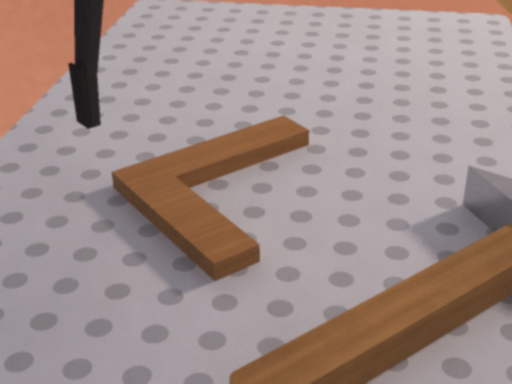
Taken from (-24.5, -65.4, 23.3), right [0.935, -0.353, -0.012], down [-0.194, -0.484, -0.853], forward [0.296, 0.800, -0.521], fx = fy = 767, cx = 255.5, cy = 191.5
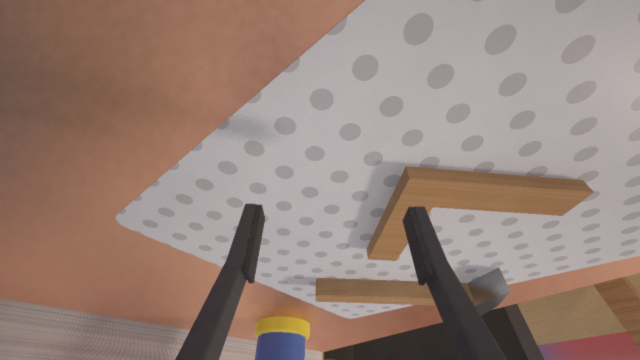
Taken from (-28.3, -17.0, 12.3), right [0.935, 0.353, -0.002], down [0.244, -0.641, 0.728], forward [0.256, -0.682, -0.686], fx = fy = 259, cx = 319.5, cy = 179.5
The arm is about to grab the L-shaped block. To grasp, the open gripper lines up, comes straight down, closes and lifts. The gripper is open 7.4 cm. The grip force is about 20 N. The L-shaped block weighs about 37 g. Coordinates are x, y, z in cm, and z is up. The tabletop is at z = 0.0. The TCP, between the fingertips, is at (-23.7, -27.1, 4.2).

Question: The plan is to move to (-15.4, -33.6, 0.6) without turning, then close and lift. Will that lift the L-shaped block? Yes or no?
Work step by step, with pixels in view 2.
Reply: Open fingertips: (349, 239) and (433, 240)
Their height above the table: 0.6 cm
Way in: clear.
The fingers overlap it by 0.5 cm from their tips.
Width at the pads: 2.7 cm
Once gripped, the pads press on it head-on.
Weight: about 37 g
Center of mass: (447, 209), 5.6 cm horizontally from the middle of where it's gripped
The pads can hold that.
Answer: Yes
